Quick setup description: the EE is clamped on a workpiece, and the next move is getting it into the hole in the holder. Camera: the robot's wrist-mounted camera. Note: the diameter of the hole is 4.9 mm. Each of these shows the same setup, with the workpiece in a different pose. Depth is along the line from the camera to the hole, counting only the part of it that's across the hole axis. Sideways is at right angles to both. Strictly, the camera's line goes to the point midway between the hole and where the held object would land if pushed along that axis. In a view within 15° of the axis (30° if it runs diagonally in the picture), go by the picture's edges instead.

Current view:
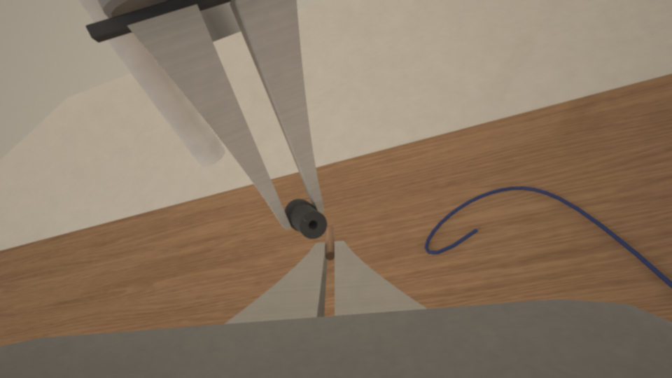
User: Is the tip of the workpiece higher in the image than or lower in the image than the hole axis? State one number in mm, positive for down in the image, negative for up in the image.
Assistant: 3
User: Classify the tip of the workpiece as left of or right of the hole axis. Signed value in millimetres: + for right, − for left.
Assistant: 9

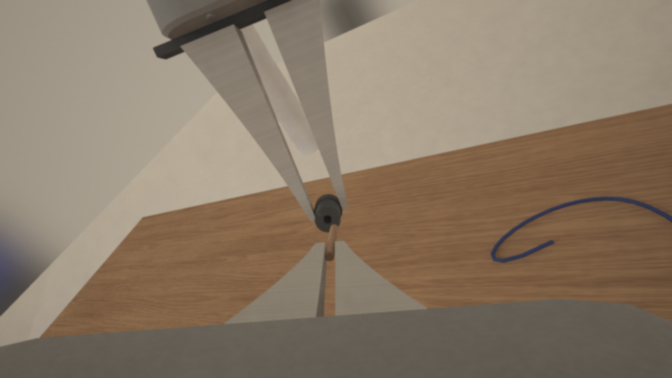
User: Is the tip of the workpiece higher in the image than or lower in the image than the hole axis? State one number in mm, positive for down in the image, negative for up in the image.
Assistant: 0
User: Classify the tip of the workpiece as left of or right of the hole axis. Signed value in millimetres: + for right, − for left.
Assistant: 4

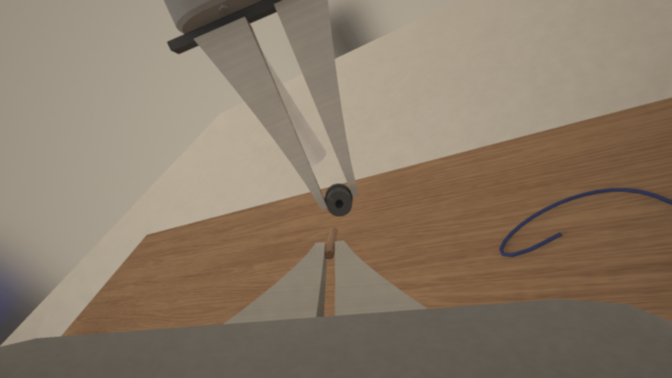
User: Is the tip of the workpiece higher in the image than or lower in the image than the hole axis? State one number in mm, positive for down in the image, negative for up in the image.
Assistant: 11
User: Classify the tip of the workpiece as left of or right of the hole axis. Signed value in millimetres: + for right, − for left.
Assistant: -3

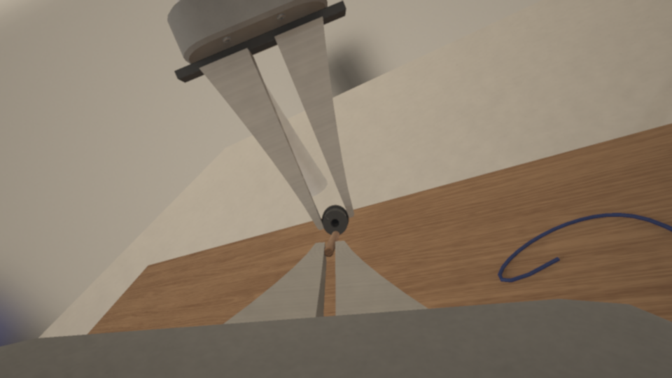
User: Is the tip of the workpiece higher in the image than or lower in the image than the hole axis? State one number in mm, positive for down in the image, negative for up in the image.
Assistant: 3
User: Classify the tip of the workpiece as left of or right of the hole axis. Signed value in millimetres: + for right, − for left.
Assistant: 0

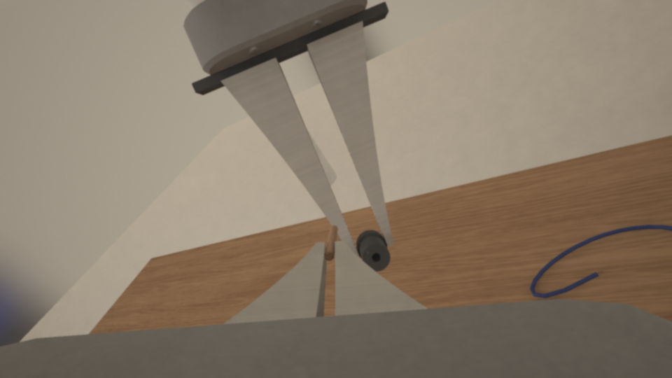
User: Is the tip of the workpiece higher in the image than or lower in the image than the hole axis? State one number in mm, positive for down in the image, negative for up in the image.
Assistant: -16
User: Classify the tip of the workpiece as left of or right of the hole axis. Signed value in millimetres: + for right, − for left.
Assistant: -23

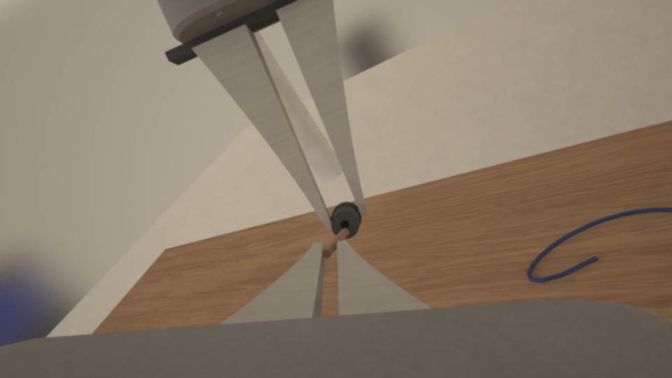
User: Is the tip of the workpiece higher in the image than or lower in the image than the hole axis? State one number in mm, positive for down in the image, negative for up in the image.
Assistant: 3
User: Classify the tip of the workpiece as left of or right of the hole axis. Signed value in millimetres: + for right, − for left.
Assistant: 0

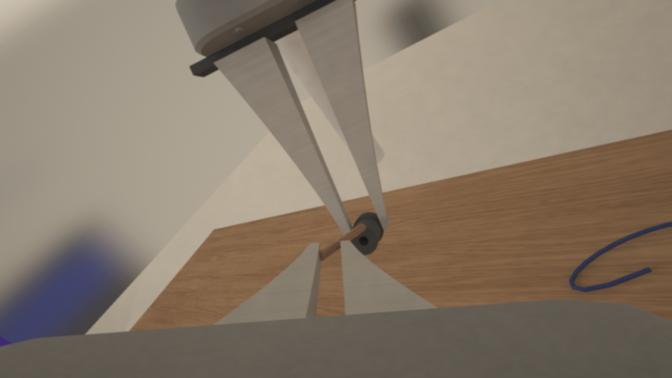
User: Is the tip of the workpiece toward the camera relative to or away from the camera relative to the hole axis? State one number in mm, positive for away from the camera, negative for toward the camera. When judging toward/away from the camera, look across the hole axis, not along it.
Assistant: -7
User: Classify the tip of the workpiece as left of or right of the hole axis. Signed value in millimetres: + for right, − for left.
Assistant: -4
